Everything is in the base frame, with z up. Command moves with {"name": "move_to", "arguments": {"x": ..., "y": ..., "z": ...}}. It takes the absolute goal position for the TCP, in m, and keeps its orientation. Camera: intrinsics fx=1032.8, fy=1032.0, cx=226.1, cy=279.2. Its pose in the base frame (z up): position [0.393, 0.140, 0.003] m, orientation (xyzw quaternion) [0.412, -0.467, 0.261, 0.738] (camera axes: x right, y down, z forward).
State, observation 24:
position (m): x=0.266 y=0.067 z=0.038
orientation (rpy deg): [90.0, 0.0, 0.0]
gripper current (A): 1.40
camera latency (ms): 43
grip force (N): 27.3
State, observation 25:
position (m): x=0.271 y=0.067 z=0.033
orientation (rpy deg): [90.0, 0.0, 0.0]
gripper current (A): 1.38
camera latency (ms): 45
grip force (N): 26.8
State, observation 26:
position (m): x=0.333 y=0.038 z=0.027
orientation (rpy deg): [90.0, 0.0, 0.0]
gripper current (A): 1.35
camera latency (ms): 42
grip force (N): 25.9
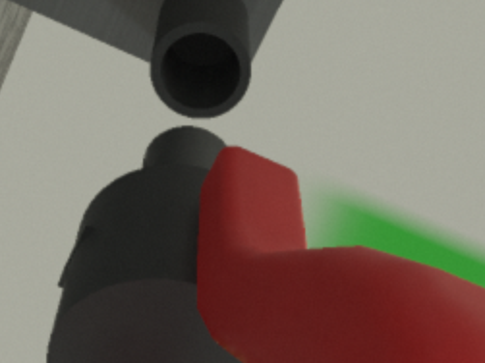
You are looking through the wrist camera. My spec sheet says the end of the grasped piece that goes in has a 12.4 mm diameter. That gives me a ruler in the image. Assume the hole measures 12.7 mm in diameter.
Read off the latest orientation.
[90.0, 0.0, 0.0]
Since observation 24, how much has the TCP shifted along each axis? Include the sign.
x=0.067 y=-0.029 z=-0.011
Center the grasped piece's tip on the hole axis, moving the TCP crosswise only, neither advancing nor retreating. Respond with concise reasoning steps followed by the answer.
Now at x=0.333 y=0.038 z=0.027
Move by x=0.003 y=0.000 z=0.000
x: 0.333 + 0.003 = 0.336
y: 0.038 + 0.000 = 0.038
z: 0.027 + 0.000 = 0.027
So: {"name": "move_to", "arguments": {"x": 0.336, "y": 0.038, "z": 0.027}}
